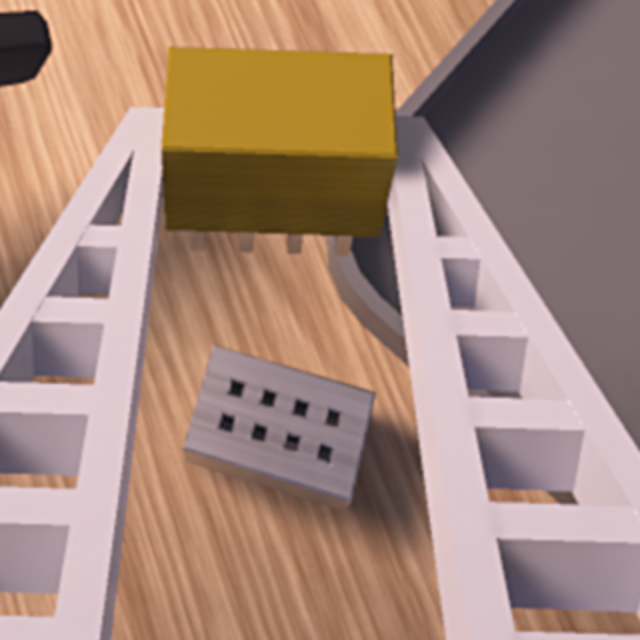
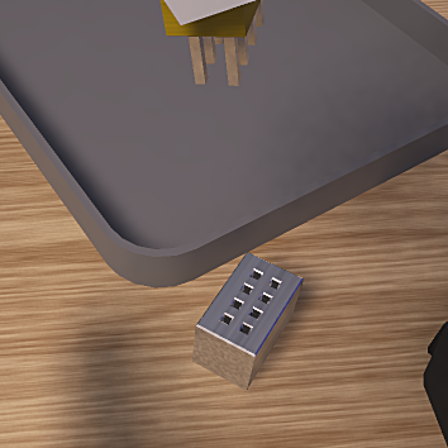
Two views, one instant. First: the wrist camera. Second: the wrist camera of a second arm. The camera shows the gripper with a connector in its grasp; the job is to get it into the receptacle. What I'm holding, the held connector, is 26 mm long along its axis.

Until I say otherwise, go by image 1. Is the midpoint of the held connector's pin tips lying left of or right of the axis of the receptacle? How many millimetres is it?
Left, 2.9 mm
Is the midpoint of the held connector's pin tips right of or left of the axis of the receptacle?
Left
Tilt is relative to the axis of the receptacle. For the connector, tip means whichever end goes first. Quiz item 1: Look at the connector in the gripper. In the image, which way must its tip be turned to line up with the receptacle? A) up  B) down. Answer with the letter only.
A
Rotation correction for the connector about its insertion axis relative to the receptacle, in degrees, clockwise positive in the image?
+14.4
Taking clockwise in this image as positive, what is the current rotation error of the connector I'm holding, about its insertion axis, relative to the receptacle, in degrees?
-14.4°
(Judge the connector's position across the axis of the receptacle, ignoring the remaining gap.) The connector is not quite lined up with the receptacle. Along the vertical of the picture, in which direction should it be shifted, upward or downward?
Downward
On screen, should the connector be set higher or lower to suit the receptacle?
lower
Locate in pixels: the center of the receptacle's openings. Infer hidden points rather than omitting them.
[280, 420]
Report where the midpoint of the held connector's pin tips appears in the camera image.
[270, 224]
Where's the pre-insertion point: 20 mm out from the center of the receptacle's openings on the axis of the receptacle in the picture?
[284, 400]
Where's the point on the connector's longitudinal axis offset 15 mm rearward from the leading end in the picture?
[275, 155]
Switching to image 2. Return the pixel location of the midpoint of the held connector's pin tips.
[230, 51]
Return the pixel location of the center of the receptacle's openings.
[251, 300]
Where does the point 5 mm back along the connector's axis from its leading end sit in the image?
[227, 21]
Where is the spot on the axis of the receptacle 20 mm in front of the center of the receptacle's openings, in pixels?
[261, 249]
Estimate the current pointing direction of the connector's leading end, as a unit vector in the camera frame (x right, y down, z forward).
[0.17, 0.59, 0.79]
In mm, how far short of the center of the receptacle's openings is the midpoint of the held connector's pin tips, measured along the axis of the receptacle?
69.3 mm
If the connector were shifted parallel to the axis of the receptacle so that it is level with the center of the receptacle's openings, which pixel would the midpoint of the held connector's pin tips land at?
[204, 299]
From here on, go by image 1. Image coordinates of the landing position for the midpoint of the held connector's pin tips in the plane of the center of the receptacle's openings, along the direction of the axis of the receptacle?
[261, 345]
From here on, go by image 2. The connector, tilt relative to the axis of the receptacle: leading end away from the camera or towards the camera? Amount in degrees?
Towards, 1.9°
